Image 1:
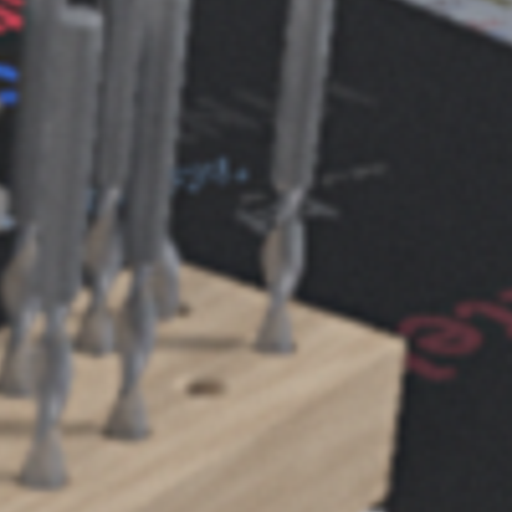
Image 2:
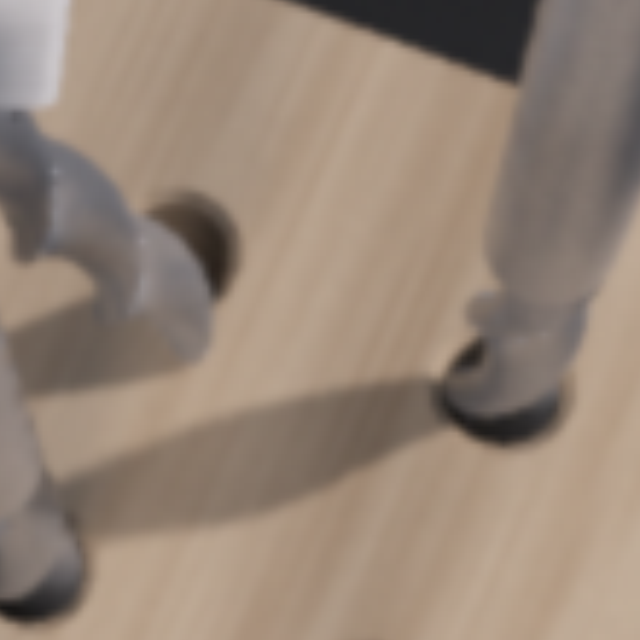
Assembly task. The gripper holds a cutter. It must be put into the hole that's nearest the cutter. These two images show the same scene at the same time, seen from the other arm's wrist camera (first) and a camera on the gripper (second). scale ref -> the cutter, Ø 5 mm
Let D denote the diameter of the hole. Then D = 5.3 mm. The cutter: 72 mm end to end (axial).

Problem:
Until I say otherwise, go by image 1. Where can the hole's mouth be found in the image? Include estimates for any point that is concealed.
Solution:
(166, 308)
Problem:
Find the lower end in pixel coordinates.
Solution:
(166, 315)
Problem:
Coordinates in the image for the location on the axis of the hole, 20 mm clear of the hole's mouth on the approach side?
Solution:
(181, 162)
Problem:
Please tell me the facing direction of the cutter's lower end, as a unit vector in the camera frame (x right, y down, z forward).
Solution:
[0.11, 0.92, 0.38]
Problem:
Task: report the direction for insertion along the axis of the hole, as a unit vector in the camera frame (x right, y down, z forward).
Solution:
[-0.11, 0.93, 0.34]
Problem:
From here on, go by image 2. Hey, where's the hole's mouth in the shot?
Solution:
(172, 254)
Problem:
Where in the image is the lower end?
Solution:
(180, 315)
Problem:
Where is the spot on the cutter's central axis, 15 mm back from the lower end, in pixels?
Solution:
(92, 244)
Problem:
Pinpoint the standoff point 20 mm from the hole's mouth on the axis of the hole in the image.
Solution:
(155, 105)
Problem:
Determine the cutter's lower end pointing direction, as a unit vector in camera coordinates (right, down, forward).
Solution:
[0.39, 0.11, 0.92]
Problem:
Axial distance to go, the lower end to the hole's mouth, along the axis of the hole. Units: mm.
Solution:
0.4 mm
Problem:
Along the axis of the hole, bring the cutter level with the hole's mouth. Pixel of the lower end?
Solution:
(181, 317)
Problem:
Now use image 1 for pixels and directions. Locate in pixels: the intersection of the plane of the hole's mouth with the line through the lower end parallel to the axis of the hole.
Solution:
(165, 317)
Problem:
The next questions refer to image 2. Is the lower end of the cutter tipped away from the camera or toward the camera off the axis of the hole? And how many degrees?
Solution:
away, 3 degrees
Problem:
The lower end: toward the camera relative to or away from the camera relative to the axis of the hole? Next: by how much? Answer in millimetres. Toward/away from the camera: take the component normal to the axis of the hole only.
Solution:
toward, 3.1 mm
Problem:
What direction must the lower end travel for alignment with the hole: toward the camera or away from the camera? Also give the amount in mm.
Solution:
away, 3.1 mm
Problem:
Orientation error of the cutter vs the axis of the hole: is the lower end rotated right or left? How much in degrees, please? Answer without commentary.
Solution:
right, 12 degrees
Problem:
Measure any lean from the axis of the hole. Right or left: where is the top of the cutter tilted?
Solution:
left
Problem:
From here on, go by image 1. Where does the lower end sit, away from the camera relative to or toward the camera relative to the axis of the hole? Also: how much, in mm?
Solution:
toward, 3.1 mm
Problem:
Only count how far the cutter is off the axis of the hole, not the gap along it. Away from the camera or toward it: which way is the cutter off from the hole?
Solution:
toward
